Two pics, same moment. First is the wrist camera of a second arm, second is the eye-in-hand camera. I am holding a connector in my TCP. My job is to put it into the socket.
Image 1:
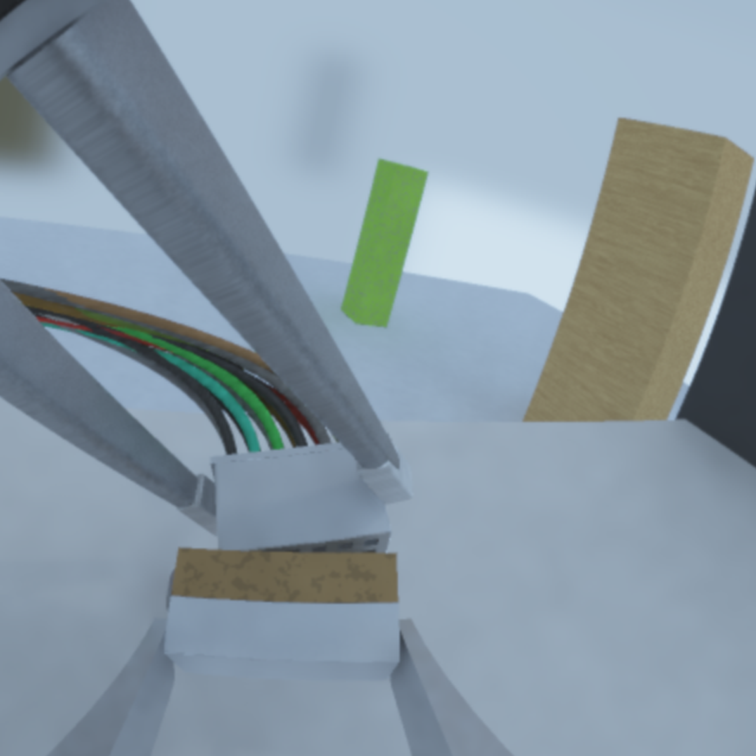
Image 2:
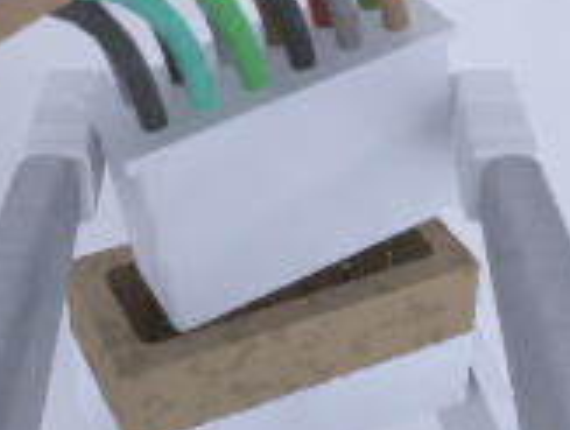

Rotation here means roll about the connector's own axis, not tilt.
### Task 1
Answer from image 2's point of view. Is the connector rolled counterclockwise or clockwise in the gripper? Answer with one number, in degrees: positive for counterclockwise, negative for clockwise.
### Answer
+26
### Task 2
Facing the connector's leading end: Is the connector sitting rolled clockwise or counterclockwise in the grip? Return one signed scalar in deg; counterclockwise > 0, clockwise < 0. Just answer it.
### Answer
-26
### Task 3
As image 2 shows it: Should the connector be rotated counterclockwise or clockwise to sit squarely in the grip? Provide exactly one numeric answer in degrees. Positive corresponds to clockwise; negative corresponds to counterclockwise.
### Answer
+26
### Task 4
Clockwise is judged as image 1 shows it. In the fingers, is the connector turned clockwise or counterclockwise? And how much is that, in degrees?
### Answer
Clockwise, 26 degrees
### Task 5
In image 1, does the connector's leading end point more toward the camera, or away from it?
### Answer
Toward
